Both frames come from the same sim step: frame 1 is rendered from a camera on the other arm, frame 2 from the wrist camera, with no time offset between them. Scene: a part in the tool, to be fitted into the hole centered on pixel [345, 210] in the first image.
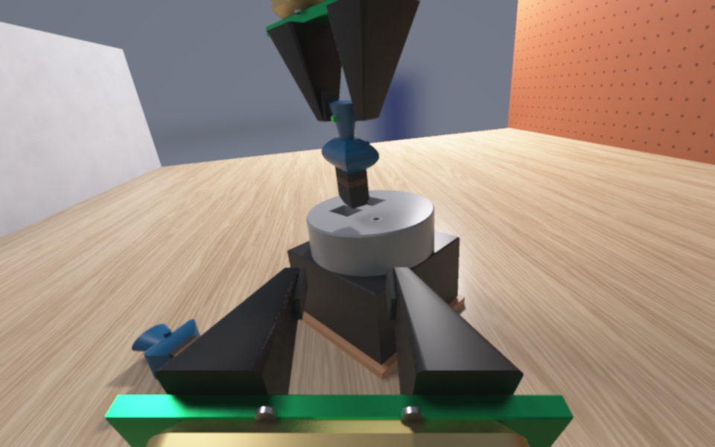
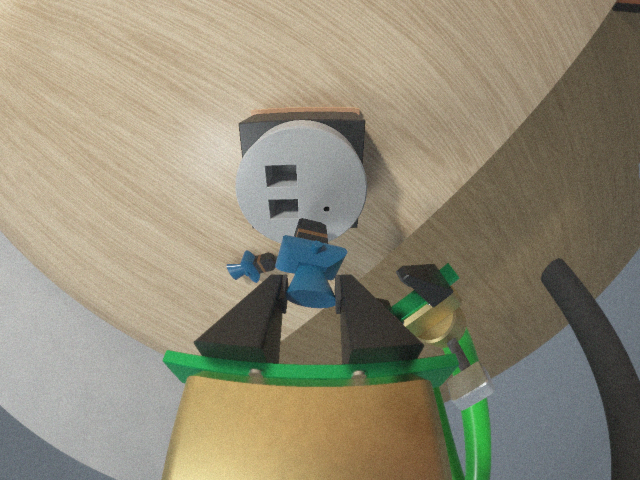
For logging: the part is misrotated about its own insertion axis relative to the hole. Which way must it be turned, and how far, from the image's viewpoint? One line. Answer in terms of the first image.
counterclockwise 17.3 degrees
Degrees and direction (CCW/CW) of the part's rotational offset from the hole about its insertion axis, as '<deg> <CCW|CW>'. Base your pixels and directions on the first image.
17.3 CW
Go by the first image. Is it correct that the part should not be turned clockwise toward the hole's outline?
Yes
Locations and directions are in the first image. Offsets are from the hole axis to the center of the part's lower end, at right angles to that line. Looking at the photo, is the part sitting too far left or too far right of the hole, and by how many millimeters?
Too far right, 6.5 mm
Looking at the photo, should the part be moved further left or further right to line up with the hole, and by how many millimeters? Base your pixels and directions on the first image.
Further left, 6.5 mm
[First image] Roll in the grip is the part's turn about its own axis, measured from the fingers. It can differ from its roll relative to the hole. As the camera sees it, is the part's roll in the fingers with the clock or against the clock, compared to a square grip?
with the clock
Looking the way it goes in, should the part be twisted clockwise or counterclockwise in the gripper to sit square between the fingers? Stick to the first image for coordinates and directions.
It should be twisted counterclockwise in the gripper.
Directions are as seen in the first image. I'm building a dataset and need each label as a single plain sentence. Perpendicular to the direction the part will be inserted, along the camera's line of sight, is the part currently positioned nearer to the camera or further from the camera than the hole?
It is positioned nearer to the camera.
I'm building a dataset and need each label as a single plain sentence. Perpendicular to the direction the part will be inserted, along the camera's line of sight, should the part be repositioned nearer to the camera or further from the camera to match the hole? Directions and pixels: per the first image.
It should be repositioned further from the camera.
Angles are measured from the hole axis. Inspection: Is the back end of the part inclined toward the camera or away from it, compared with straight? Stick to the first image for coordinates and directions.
The back end is inclined 3.4° toward the camera.
